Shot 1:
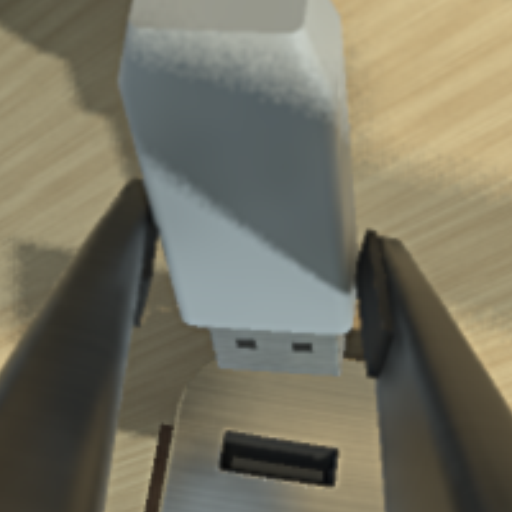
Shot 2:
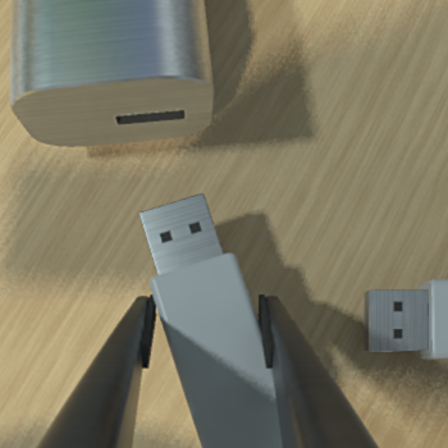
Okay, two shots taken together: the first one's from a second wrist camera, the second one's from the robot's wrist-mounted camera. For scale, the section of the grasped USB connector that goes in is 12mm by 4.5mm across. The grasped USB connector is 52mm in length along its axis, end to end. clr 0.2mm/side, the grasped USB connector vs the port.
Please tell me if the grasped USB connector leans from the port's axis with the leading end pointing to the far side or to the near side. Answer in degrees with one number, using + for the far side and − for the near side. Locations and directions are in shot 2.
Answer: 2

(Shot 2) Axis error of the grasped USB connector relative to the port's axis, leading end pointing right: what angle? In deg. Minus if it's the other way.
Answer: -12

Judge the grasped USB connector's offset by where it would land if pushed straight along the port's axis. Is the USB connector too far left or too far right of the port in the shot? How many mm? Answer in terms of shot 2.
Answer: Right, 2.5 mm

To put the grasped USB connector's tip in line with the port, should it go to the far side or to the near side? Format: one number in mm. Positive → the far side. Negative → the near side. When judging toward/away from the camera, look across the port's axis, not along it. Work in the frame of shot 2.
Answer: -4.1
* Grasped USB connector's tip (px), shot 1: x=281, y=353
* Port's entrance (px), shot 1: x=279, y=459
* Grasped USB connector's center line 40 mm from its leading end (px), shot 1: x=238, y=100
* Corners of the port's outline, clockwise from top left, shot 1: x=224, y=429, x=339, y=448, x=335, y=488, x=217, y=470
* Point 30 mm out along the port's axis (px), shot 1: x=325, y=319
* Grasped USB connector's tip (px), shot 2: x=171, y=205
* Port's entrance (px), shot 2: x=150, y=117
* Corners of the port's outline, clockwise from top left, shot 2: x=114, y=116, x=184, y=109, x=185, y=118, x=117, y=124
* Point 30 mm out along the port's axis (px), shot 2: x=163, y=284
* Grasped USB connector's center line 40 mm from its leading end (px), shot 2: x=242, y=421
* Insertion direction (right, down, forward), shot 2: [-0.10, -0.94, 0.32]
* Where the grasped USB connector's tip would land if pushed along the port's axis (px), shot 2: x=164, y=123
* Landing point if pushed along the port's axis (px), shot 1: x=262, y=421
